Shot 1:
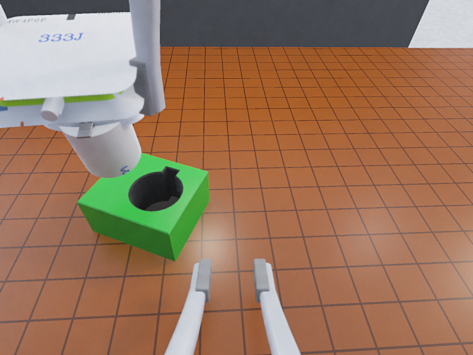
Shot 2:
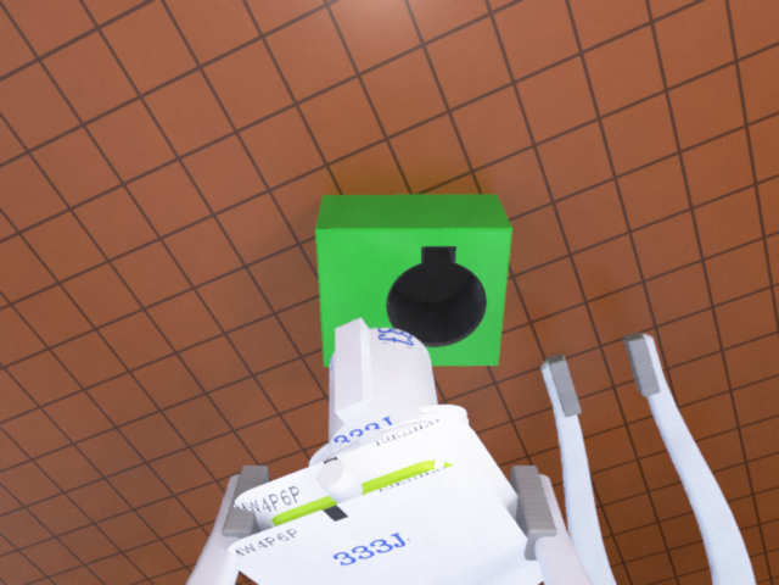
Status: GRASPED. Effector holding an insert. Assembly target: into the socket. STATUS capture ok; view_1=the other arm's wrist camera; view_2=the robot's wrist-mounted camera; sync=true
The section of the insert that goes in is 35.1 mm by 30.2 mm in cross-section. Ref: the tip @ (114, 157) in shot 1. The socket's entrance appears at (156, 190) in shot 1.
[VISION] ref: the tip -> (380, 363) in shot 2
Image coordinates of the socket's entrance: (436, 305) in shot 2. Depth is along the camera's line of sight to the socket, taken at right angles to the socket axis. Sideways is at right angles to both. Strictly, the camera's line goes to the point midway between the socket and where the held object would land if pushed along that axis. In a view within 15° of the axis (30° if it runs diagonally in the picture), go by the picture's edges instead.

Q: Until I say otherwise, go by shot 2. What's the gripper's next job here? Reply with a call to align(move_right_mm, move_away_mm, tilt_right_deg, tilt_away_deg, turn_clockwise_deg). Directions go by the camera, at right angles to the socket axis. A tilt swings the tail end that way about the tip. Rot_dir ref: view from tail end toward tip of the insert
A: align(19.1, -3.8, -2, -9, 28)
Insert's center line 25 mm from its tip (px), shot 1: (97, 124)
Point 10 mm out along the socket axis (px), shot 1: (153, 178)
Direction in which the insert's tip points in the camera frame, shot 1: [-0.02, 0.57, 0.82]
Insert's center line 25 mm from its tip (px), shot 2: (385, 429)
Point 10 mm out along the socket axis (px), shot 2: (438, 321)
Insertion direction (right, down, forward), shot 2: [-0.01, -0.49, 0.87]
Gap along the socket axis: 25.1 mm
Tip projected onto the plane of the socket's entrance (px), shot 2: (379, 319)
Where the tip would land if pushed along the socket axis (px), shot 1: (125, 187)
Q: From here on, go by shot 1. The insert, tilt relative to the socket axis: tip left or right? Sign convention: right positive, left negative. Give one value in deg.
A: 4
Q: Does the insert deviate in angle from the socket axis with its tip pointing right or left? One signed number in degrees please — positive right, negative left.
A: 4
